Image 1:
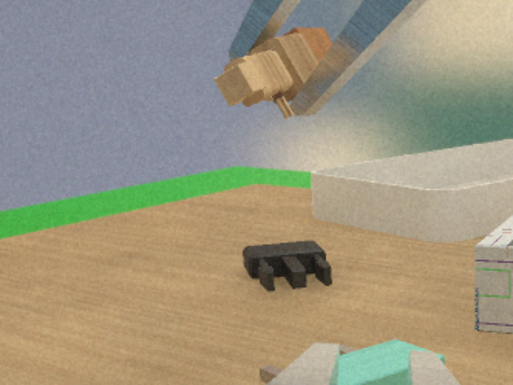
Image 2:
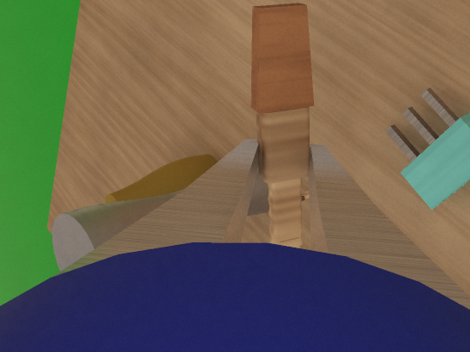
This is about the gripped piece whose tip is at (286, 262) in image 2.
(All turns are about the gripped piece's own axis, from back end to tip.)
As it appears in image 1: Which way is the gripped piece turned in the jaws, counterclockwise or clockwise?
Clockwise
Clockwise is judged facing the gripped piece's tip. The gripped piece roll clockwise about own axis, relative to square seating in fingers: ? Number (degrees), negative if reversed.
+24
